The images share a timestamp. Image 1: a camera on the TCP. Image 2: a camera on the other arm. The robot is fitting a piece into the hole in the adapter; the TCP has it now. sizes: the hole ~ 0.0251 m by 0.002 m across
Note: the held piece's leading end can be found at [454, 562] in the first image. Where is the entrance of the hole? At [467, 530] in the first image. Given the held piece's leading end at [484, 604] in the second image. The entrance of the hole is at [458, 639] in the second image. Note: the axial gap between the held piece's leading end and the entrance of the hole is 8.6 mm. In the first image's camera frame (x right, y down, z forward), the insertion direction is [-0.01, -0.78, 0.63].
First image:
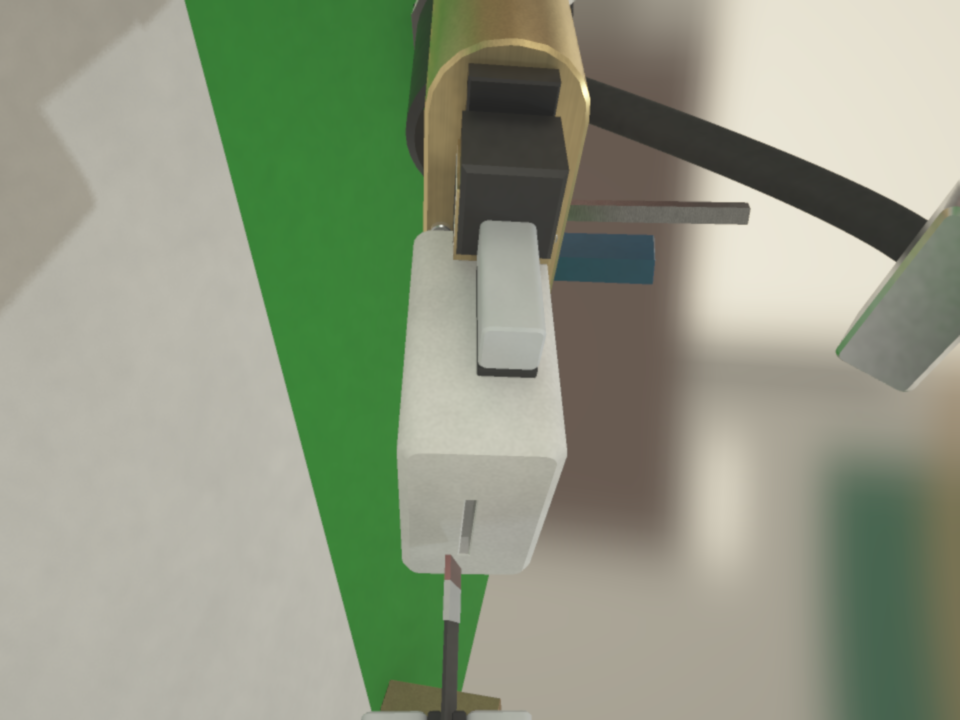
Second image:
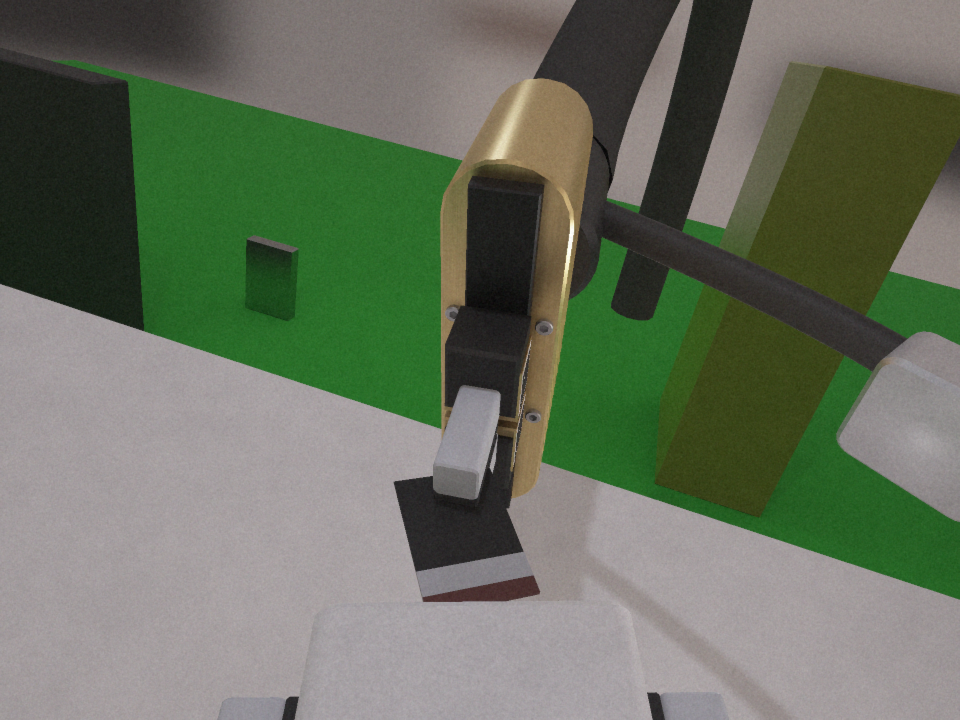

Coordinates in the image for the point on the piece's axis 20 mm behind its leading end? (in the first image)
[450, 685]

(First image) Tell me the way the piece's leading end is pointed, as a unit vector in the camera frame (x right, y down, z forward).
[0.02, -0.92, 0.39]

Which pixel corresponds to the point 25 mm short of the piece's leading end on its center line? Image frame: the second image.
[453, 507]

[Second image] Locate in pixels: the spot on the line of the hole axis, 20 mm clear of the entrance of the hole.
[459, 548]

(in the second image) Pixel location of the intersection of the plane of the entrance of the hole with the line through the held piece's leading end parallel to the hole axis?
[485, 646]

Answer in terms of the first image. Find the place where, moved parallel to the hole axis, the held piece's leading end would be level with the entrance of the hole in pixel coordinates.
[454, 518]

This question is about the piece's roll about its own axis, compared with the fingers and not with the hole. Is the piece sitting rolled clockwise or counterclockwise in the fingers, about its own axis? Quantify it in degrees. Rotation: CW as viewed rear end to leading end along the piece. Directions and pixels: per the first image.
counterclockwise, 5 degrees

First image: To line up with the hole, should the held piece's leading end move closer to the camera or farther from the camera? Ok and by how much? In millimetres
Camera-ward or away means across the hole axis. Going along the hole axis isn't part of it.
farther, 5.3 mm

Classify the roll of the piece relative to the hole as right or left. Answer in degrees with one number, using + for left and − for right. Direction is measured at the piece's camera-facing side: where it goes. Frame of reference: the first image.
7

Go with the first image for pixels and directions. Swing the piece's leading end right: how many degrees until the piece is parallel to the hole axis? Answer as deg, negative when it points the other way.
-1

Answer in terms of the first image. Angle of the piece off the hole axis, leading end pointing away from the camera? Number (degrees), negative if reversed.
-16

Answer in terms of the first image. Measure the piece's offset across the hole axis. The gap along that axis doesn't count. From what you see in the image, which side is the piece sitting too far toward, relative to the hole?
The left

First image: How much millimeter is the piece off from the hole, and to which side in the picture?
2.4 mm to the left

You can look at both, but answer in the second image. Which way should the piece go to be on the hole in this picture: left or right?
left

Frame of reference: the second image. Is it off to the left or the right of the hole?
right
